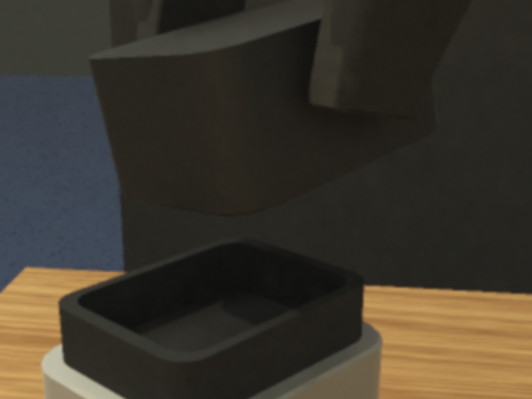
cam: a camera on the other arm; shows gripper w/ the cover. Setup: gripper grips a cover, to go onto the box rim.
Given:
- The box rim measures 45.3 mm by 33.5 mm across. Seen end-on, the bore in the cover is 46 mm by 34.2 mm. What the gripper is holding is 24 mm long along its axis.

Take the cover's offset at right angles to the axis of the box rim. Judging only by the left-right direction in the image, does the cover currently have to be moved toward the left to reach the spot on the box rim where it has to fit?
Yes
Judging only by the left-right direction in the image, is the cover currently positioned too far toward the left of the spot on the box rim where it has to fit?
No
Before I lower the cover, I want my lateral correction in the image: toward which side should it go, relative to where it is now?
The left.
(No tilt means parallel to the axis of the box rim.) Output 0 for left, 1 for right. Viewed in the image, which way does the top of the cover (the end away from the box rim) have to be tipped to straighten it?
1
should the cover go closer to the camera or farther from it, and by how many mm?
closer to the camera, 12.0 mm
